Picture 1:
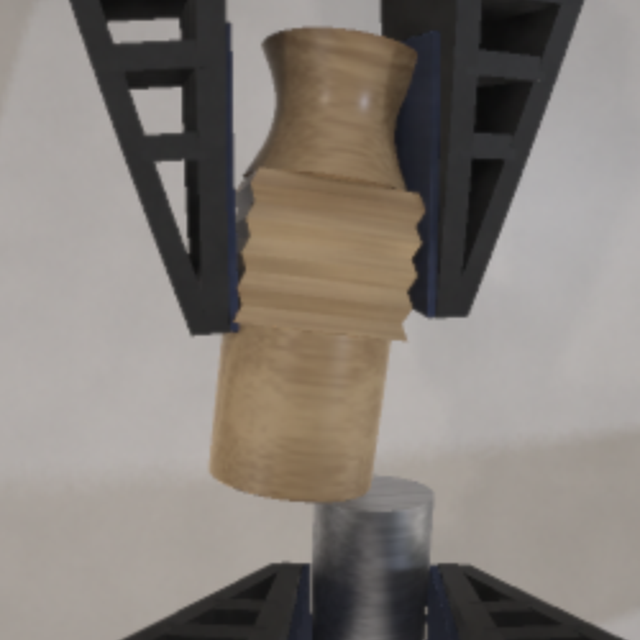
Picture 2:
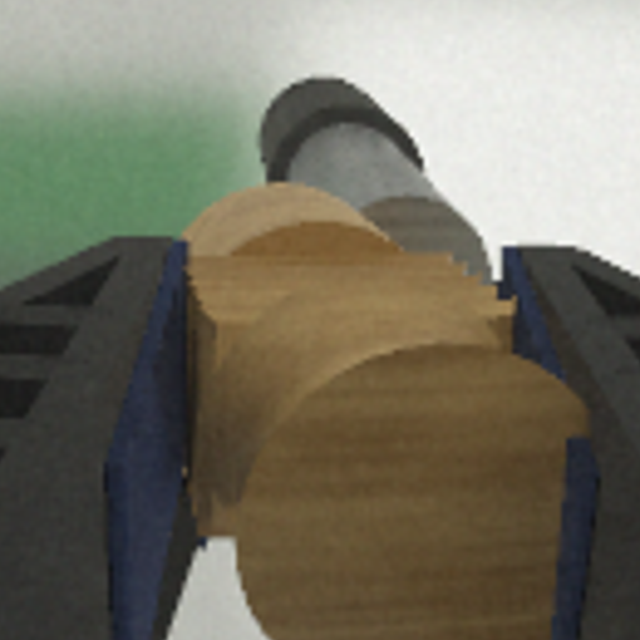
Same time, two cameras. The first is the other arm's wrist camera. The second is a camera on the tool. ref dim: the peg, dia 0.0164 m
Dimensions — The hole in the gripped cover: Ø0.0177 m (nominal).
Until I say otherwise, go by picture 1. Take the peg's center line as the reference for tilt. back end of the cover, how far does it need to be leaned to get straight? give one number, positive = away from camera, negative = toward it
-2°
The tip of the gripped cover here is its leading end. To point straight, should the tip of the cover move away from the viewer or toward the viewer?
away
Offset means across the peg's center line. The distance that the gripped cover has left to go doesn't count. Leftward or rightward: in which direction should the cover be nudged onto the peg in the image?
Rightward
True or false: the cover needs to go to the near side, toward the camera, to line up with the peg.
False
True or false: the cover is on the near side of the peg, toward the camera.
True
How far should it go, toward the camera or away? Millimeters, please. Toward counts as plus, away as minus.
-4.0 mm
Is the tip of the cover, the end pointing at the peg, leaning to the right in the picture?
No
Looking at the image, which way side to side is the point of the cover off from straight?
Left
